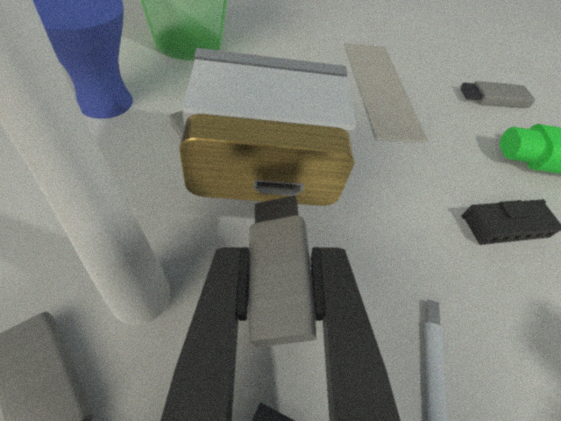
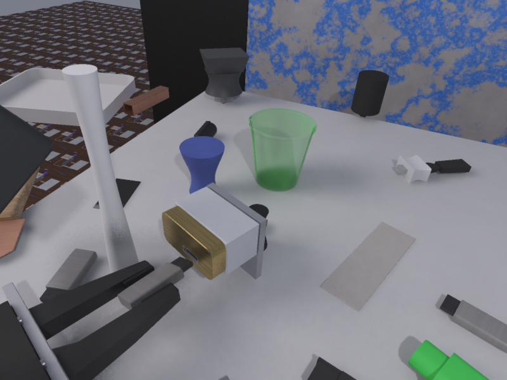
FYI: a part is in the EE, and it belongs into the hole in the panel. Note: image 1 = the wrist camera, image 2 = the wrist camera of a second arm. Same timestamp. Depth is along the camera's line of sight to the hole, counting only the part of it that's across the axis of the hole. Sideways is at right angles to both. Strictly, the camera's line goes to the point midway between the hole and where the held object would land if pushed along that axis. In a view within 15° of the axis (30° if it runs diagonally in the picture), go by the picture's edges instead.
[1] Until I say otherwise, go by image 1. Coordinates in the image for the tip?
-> (276, 202)

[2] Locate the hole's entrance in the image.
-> (278, 188)

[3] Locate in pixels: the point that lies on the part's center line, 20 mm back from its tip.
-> (279, 255)

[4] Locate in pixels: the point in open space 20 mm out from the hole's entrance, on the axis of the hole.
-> (278, 240)

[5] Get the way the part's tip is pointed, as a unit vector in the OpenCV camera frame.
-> [-0.05, -0.82, 0.57]

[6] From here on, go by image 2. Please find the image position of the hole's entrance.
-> (190, 255)

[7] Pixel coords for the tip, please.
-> (187, 261)

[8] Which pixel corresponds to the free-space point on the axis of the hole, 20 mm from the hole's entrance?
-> (163, 271)

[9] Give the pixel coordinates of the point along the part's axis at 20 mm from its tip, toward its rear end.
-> (161, 279)

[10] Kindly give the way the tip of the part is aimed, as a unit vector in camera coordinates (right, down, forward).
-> [0.68, -0.42, 0.60]

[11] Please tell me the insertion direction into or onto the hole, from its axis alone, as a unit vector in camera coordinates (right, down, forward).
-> [0.71, -0.39, 0.59]

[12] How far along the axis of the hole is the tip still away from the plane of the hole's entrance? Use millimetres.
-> 2.7 mm

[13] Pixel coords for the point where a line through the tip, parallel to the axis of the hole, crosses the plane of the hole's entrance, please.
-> (190, 259)

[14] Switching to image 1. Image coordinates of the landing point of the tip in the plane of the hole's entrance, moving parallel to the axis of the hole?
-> (276, 196)

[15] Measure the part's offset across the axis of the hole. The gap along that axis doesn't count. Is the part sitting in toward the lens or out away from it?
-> out

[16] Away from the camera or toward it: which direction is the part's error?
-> Away from the camera.

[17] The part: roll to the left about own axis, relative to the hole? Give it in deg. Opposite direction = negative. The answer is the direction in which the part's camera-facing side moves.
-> 23

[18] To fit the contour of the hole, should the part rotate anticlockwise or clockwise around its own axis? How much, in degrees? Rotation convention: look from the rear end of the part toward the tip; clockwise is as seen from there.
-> 23 degrees clockwise

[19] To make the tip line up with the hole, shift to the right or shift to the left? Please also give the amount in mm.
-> 0.6 mm right

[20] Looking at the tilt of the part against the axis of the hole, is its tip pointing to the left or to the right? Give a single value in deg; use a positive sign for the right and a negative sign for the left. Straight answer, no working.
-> -3

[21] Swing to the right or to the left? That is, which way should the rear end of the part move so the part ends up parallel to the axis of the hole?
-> Left

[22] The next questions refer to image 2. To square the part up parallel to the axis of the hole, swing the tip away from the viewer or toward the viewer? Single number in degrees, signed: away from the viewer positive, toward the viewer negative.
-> -1

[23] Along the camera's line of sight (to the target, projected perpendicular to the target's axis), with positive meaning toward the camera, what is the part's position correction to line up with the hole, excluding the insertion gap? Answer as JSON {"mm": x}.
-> {"mm": 3.3}

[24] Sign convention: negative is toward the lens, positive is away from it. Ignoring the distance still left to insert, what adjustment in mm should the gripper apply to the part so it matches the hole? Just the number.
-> -3.3

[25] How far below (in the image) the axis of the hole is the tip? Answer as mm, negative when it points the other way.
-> 2.5

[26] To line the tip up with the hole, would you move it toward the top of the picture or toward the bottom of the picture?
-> Up
